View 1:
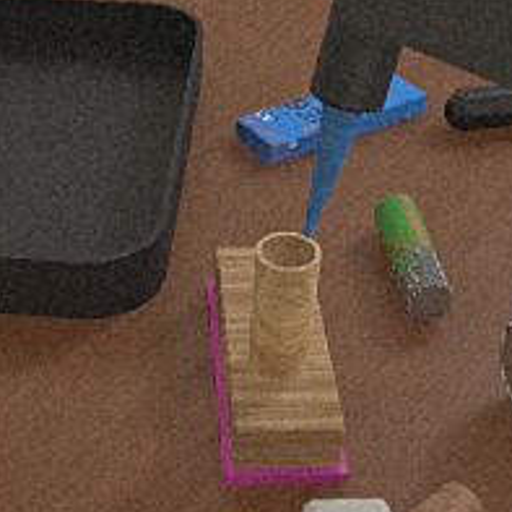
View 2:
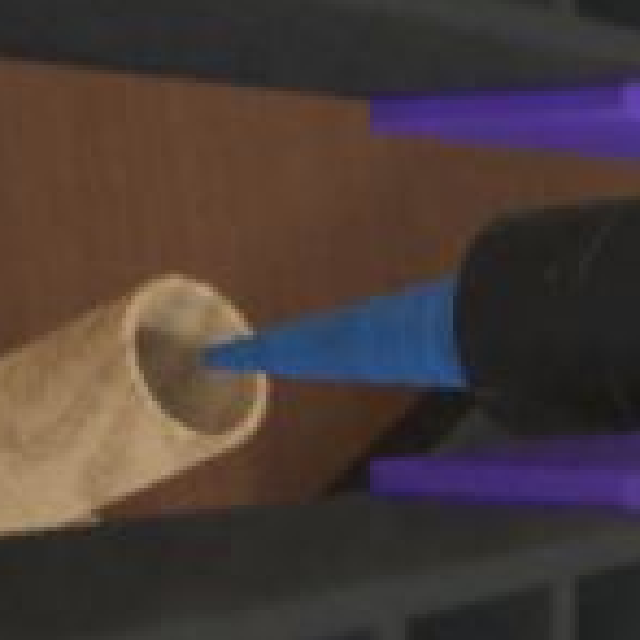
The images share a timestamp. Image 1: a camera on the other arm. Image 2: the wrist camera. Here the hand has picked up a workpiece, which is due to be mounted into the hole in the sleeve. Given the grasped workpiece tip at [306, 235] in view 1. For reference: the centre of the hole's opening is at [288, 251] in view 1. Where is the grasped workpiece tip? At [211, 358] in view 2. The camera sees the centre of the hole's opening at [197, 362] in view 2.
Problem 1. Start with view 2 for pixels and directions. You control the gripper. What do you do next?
Swing the workpiece's rear end 13.9° toward the top of the picture and 7.9° to the far side, pivoting on its tip. Shift the workpiece 4 mm to the far side. Then push it straight in.
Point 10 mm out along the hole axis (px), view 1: [291, 217]
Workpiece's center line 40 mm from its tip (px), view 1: [352, 76]
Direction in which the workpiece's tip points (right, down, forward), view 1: [-0.20, 0.84, 0.50]
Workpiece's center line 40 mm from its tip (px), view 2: [582, 320]
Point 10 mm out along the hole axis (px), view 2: [278, 323]
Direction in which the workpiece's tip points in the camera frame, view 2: [-0.86, 0.09, 0.49]
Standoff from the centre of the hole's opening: 5 mm
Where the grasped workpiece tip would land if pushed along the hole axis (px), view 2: [168, 378]
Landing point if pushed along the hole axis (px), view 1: [304, 253]
